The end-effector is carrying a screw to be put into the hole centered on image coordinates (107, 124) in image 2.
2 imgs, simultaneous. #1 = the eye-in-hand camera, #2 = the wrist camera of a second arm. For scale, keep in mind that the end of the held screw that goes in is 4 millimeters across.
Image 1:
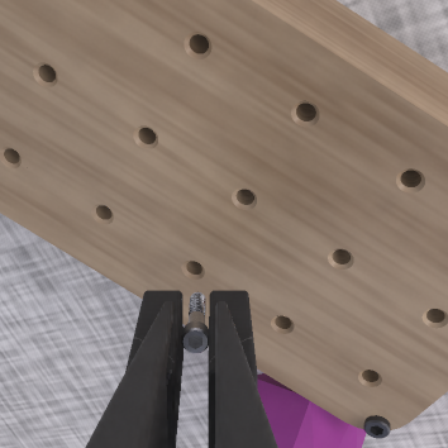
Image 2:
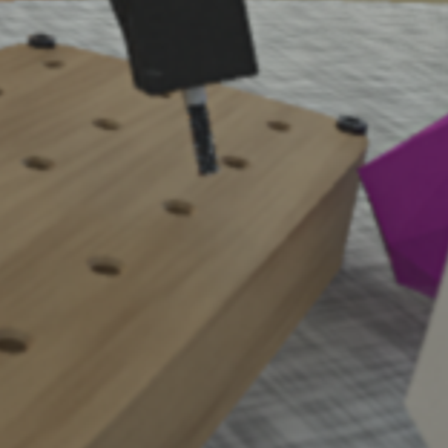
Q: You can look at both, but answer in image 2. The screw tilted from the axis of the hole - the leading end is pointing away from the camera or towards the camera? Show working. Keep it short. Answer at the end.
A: If it were straight, the screw would be seen about 69° from end-on
It's seen about 81° from end-on
Its back end leans 81 - 69 = 12° away from the camera, so its leading end points towards the camera
Final answer: towards
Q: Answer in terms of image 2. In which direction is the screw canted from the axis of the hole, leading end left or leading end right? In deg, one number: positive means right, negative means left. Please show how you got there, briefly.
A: Leading end at (209, 173)
10 mm back along its center line: (197, 113)
If it were straight, that would be at (218, 115)
The difference has a component of 20.1 px left
At about 6.14 px/mm, that's 20.1 / 6.14 = 3.3 mm
Its back end leans asin(3.3 / 10) = 19° that way, so its leading end points right
Final answer: +19
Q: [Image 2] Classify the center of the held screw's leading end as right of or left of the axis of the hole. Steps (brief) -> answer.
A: Leading end at (209, 173), hole at (107, 124)
Gap along the axis ≈ 5.4 mm
Pushed straight in, it lands at (204, 203)
Its miss has a component of 106.7 px right
Scale that way ≈ 5.56 px/mm
Offset = 106.7 / 5.56 = 19.2 mm
Final answer: right
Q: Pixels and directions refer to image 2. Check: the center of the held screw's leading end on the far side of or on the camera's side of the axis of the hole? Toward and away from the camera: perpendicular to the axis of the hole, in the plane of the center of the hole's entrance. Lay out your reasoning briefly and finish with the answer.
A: Image 2: leading end at (209, 173), hole at (107, 124)
Image 1: leading end at (197, 299), hole at (340, 259)
Let g be the gap along the axis, d the offset away from image 2's camera, and s the offset to the right in image 2
s ≈ 19.2 mm
In image 2 it looks -5.6 mm out along the axis: 0.94 g + 0.33 d - 0.02 s = -5.6
In image 1 it looks -32.2 mm across the axis (right is positive): 1.0 d - 0.04 s = -32.2
Solving: g = 5.5 mm, d = -31.4 mm
Final answer: camera's side
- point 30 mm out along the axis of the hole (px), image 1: (321, 346)
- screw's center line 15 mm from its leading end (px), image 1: (196, 324)
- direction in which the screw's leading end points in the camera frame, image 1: [0.00, -0.27, 0.96]
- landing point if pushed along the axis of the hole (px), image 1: (203, 285)
